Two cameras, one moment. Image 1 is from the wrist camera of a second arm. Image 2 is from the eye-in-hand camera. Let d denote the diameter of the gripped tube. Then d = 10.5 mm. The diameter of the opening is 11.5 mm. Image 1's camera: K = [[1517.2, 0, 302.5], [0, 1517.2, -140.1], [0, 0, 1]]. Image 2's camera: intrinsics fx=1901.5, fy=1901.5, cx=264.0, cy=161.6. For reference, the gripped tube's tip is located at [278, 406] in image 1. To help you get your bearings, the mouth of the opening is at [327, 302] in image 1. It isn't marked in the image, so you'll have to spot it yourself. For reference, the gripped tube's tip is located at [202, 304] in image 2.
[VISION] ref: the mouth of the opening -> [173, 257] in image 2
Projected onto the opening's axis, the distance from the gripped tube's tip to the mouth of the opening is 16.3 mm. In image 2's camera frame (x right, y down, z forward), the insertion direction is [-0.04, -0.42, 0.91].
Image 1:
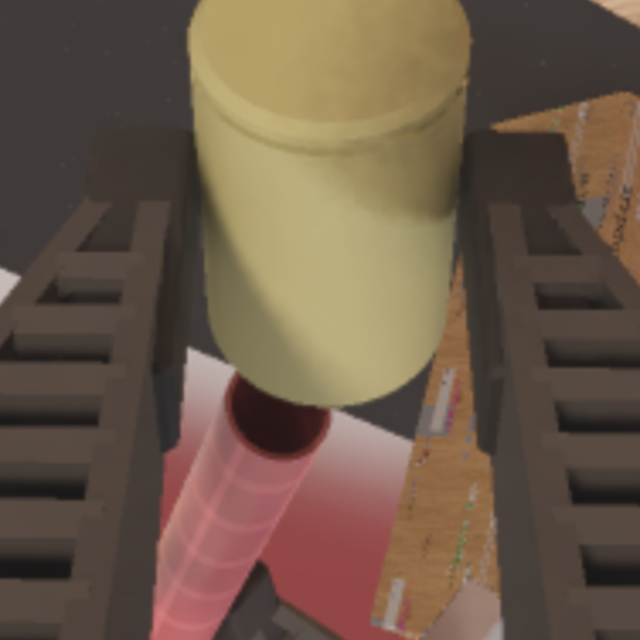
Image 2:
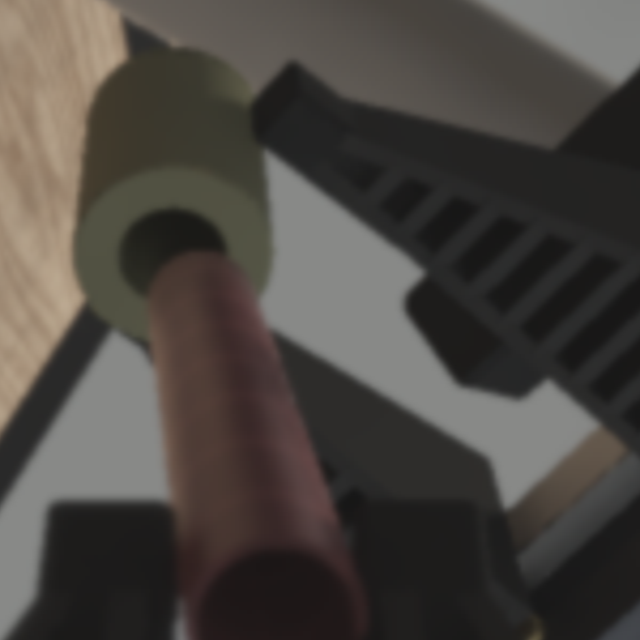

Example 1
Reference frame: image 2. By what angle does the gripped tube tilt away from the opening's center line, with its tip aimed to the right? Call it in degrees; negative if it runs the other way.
-3
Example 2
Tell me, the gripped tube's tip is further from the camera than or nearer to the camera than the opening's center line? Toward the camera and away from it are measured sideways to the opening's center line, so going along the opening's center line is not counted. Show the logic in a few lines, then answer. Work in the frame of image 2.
Image 2: tip at [202, 304], opening at [173, 257]
Image 1: tip at [278, 406], opening at [327, 302]
Let g be the gap along the axis, d the offset away from image 2's camera, and s the offset to the right in image 2
s ≈ 2.9 mm
In image 2 it looks 4.5 mm out along the axis: 0.47 g + 0.88 d - 0.01 s = 4.5
In image 1 it looks -4.5 mm across the axis (right is positive): 0.77 d - 0.64 s = -4.5
Solving: g = 16.1 mm, d = -3.4 mm
Answer: Nearer
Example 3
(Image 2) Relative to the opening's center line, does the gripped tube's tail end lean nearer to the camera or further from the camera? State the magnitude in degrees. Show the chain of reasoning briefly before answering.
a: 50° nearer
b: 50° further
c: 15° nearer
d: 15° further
If it were straight, the gripped tube would be seen about 29° from end-on
It's seen about 14° from end-on
Its tail end leans 29 - 14 = 15° nearer to the camera, so its tip points further from the camera
Answer: c
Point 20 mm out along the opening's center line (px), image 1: [326, 429]
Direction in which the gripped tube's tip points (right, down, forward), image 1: [0.22, -0.68, -0.70]
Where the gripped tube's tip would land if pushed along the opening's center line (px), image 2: [200, 226]
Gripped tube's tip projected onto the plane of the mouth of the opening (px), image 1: [276, 300]
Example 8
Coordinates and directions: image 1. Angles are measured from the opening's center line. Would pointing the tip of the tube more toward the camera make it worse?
Yes
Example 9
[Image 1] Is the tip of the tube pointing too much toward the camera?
Yes
